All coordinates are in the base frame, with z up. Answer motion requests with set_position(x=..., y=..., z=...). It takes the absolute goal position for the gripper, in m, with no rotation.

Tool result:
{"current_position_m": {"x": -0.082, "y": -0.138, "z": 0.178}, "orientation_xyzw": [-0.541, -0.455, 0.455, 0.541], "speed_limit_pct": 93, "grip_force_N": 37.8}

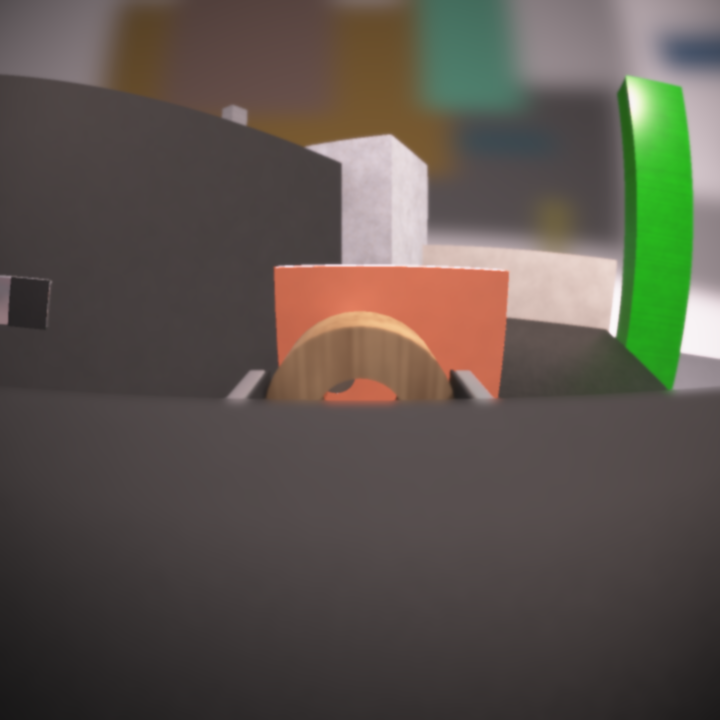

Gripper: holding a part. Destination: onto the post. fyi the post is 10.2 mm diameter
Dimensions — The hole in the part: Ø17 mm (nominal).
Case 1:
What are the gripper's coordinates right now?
{"x": -0.082, "y": -0.138, "z": 0.178}
